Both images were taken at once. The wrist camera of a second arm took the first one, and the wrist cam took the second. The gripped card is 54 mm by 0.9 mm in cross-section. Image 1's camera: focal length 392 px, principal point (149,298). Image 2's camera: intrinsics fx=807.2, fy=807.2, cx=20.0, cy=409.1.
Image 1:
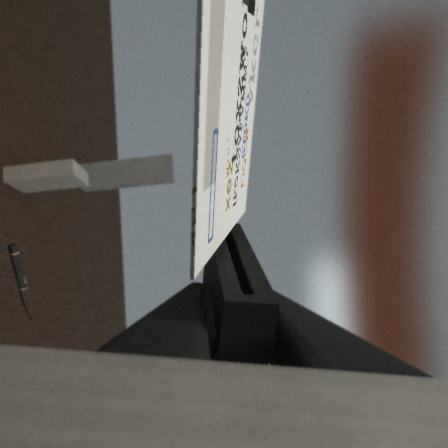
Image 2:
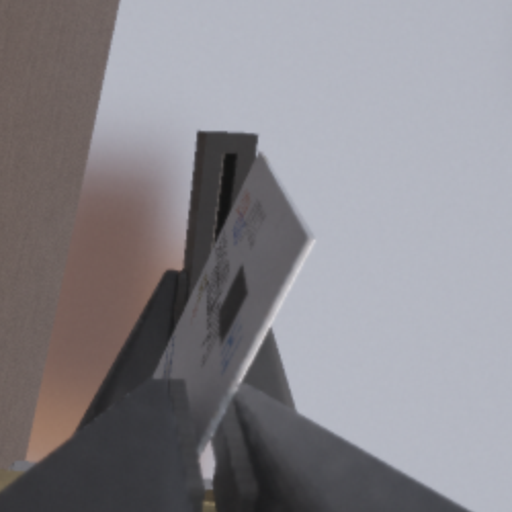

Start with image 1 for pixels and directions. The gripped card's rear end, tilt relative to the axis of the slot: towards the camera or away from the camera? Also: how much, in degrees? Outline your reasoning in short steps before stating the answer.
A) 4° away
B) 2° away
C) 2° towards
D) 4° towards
Leading end at (223,238)
50 mm back along its center line: (238,9)
If it were straight, that would be at (249,12)
The difference has a component of 4.5 px towards the camera
At about 1.18 px/mm, that's 4.5 / 1.18 = 3.8 mm
Its rear end leans asin(3.8 / 50) = 4° that way, so its leading end points away from the camera
=> D
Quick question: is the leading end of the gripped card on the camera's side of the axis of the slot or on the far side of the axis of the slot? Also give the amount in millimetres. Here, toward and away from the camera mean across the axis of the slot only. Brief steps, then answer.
Leading end at (223,238), slot at (234,251)
Gap along the axis ≈ 2.4 mm
Pushed straight in, it lands at (222,247)
Its miss has a component of 2.9 px away from the camera
Scale that way ≈ 1.1 px/mm
Offset = 2.9 / 1.1 = 2.6 mm
=> far side, 2.6 mm
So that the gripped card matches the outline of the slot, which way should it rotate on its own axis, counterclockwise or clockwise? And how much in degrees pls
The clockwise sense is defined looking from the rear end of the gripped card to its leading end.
counterclockwise, 18°
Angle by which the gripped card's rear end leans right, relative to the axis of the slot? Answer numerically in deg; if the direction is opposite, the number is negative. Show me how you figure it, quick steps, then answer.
Leading end at (223,238)
50 mm back along its center line: (238,9)
If it were straight, that would be at (249,12)
The difference has a component of 10.7 px left
At about 4.84 px/mm, that's 10.7 / 4.84 = 2.2 mm
Its rear end leans asin(2.2 / 50) = 3° that way, so its leading end points right
=> -3
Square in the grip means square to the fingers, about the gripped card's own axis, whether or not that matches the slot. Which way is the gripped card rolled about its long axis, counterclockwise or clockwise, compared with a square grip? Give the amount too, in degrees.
clockwise, 18°
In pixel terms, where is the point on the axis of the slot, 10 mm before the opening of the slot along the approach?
(239,213)
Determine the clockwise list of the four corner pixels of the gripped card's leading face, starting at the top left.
(241,212), (244,213), (196,277), (192,277)
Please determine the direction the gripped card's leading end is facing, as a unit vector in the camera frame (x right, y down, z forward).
[0.03, 0.88, 0.48]
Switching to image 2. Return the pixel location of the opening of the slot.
(214,287)
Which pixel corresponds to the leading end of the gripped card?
(202,274)
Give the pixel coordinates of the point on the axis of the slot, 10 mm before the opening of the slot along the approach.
(217,296)
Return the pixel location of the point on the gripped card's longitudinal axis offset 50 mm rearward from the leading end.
(201,351)
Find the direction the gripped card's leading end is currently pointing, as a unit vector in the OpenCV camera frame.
[0.21, -0.39, 0.90]
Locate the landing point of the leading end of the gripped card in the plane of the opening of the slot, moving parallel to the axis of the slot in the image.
(202,272)
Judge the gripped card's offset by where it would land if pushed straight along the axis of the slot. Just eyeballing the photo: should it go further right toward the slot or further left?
It should go further right.
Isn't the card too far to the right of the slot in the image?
No
